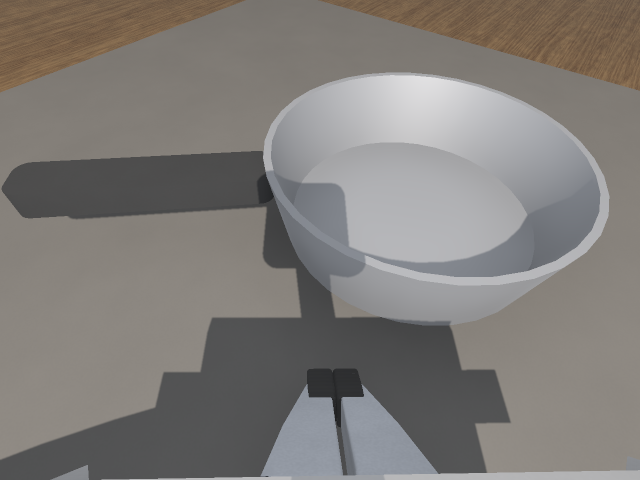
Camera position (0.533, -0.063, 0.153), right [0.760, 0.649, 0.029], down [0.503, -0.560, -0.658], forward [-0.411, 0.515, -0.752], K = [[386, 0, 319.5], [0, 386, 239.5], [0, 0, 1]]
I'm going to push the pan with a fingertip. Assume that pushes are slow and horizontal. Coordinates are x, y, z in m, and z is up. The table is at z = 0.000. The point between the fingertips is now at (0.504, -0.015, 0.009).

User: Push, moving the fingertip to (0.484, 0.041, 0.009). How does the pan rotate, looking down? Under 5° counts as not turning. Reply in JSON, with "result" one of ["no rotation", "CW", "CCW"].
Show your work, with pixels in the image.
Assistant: The push goes from (332, 381) to (374, 265).
In the image, it goes mostly up.
The center of mass is at (401, 196). Projected to the push's height, it's at (399, 205).
The push's line passes through the center of mass.
Pushing up, through the center of mass, slides it with almost no turn.
Answer: {"result": "no rotation"}
